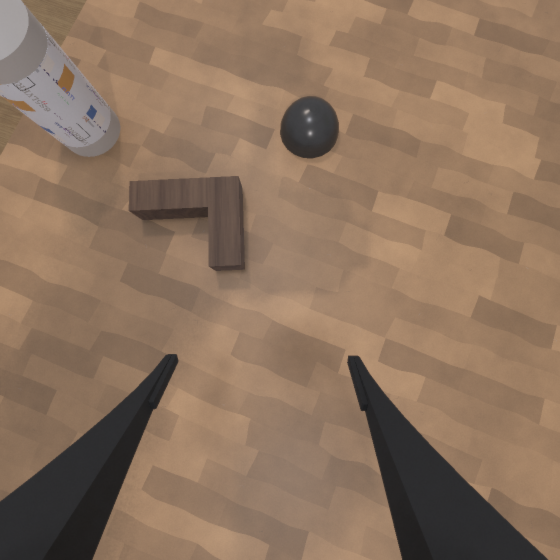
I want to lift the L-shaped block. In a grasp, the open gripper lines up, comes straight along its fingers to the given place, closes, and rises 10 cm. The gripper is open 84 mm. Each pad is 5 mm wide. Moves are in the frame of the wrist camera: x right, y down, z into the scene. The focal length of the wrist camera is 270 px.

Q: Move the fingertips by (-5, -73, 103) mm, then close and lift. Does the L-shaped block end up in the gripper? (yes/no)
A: no

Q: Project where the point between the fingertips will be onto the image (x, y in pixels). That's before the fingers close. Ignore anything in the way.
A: (264, 240)

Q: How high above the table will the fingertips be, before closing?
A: 10 mm
